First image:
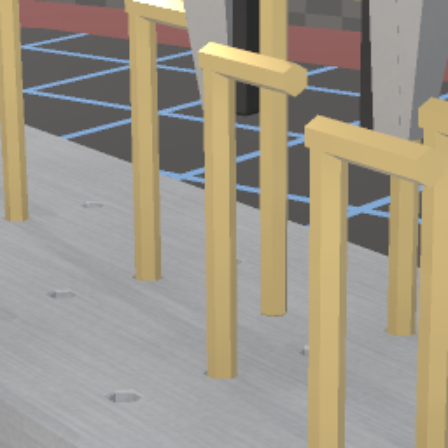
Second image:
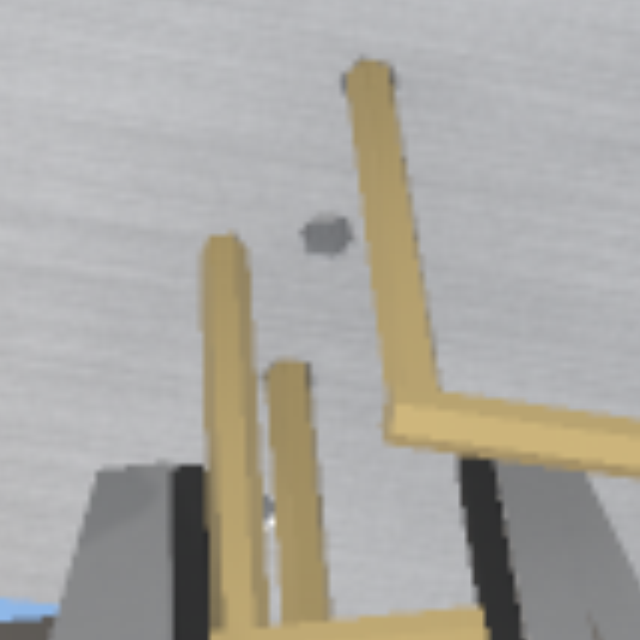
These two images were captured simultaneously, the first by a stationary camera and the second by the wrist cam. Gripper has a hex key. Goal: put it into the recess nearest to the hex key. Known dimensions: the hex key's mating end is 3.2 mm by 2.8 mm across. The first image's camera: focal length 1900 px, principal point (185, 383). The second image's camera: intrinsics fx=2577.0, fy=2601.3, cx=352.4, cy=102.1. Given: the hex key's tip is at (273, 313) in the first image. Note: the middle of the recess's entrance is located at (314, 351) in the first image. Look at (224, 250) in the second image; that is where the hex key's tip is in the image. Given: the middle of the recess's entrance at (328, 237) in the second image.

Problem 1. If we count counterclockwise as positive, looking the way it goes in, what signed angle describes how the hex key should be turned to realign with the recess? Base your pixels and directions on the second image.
-17°
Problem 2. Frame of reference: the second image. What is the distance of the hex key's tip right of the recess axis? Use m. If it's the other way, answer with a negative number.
-0.0069
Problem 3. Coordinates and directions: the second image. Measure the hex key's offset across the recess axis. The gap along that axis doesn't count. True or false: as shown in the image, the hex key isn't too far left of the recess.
False
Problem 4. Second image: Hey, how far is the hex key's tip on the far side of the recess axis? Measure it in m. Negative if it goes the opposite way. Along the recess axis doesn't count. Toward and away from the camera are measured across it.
-0.0015
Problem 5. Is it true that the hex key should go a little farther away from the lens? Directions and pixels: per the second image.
Yes
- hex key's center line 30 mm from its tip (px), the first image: (274, 43)
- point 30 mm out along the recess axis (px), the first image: (316, 77)
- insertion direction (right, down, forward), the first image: [0.02, 0.94, 0.34]
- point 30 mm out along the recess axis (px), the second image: (360, 547)
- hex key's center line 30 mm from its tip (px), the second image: (238, 567)
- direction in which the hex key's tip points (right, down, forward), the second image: [-0.07, -0.53, 0.84]
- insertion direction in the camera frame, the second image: [-0.07, -0.54, 0.84]
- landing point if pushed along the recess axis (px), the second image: (222, 227)
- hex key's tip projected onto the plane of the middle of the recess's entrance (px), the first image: (273, 335)
